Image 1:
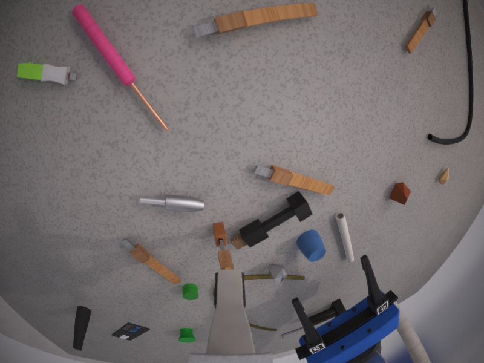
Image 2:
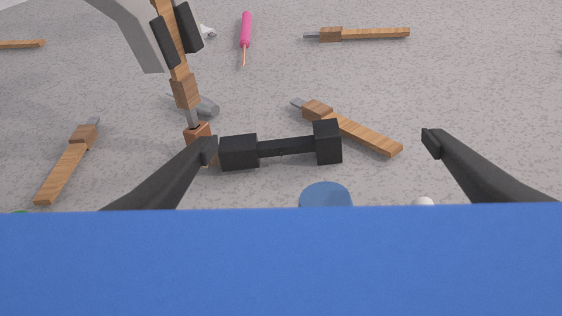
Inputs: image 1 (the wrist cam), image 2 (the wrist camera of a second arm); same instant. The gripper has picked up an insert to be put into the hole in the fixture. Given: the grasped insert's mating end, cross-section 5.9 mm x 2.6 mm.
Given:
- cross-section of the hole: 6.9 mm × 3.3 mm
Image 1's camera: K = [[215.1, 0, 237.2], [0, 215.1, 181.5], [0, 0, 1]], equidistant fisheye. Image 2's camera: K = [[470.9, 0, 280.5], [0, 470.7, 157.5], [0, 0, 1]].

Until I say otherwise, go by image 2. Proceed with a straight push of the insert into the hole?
Yes. It's lined up and straight, so push it straight in.
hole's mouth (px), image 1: (221, 241)
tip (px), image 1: (221, 241)
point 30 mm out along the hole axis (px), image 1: (228, 275)
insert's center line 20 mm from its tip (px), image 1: (225, 263)
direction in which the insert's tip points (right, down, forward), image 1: [-0.20, -0.51, 0.83]
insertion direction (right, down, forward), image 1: [-0.20, -0.51, 0.83]
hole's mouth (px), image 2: (195, 126)
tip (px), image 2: (195, 125)
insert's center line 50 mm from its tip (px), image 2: (166, 24)
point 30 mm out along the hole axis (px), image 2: (179, 69)
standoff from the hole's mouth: 0.6 mm
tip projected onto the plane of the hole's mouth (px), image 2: (195, 126)
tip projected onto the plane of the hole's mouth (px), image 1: (221, 241)
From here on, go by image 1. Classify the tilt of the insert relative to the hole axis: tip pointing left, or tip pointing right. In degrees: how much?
0°
